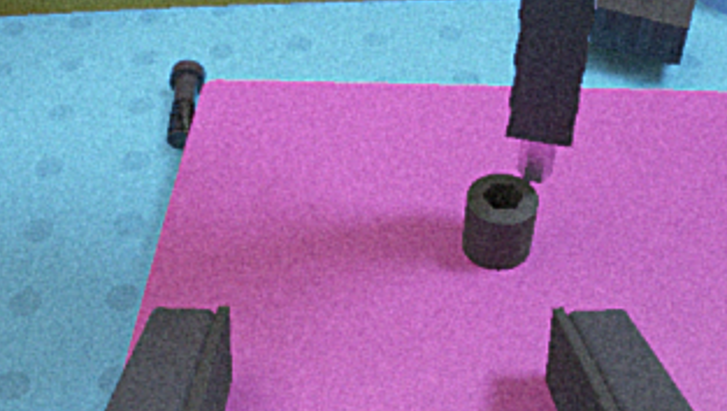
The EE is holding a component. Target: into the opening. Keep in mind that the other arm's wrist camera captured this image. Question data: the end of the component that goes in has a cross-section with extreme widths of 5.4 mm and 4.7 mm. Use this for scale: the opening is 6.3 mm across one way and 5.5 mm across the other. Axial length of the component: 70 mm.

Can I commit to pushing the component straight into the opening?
No. Twist the component 12 deg counterclockwise, as seen from its tail end. Move the component 4 mm left and 4 mm to the near side. Then slide it straight in.
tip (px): [534, 172]
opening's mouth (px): [503, 196]
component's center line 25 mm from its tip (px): [553, 36]
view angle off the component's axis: 48 deg
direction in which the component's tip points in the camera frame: [0.03, 0.78, 0.62]
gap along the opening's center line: 2 mm
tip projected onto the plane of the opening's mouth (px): [532, 183]
